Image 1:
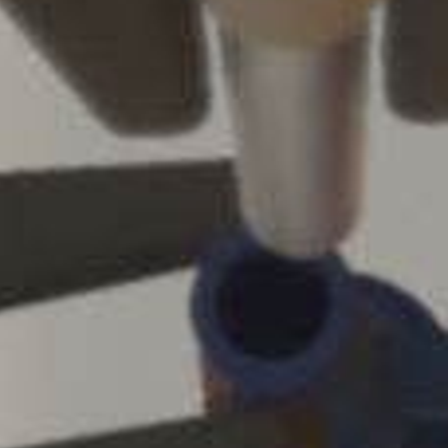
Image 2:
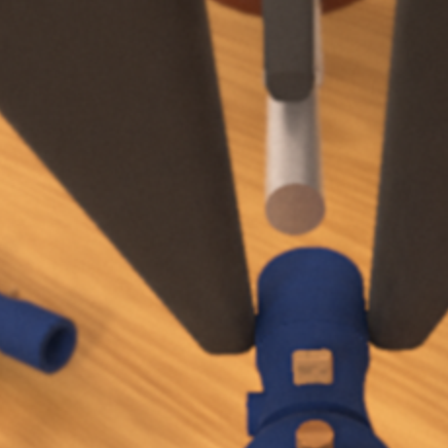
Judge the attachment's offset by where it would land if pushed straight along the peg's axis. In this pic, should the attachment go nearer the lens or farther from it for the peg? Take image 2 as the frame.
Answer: Farther
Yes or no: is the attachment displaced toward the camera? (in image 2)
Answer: Yes
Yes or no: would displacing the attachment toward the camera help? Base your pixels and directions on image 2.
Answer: No
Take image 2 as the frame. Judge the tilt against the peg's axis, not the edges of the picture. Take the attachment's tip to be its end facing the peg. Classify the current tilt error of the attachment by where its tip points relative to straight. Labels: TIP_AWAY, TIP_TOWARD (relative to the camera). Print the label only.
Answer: TIP_TOWARD
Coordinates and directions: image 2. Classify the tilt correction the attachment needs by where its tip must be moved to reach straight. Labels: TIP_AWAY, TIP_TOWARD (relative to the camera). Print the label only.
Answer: TIP_AWAY
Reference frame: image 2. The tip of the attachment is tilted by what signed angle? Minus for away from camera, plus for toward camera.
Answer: +7°
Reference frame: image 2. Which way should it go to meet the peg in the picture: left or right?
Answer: Left
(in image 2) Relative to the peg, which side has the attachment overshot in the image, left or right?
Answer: Right
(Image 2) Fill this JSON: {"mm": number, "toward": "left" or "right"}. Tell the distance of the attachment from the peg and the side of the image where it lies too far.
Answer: {"mm": 1.6, "toward": "right"}
